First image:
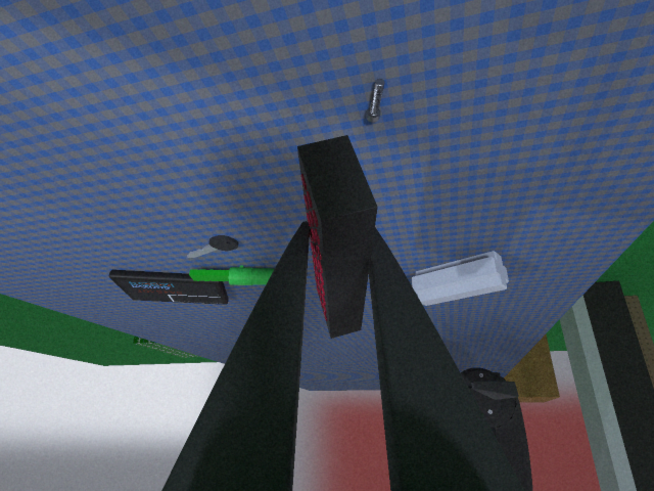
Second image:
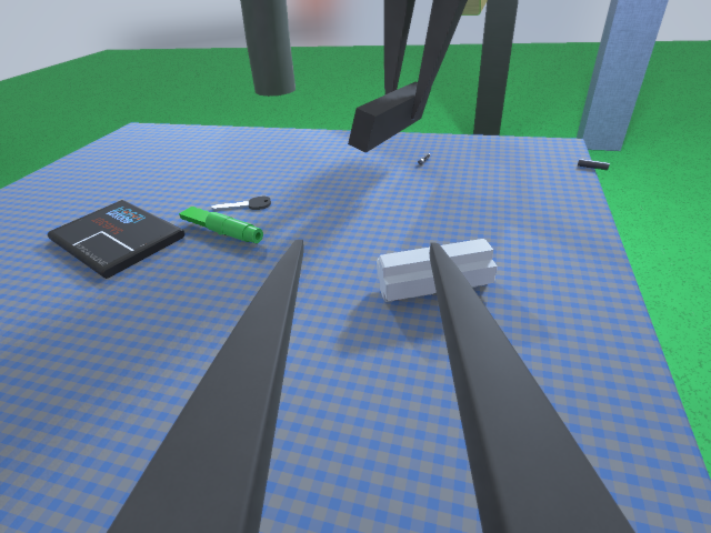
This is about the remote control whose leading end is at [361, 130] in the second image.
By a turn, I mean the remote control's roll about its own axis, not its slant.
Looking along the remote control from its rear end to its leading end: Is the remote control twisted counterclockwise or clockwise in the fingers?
Counterclockwise
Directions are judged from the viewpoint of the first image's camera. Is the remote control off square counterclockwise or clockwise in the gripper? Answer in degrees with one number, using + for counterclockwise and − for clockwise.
16
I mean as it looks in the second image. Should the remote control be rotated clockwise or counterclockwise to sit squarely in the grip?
Counterclockwise
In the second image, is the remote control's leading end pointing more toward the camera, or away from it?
Toward
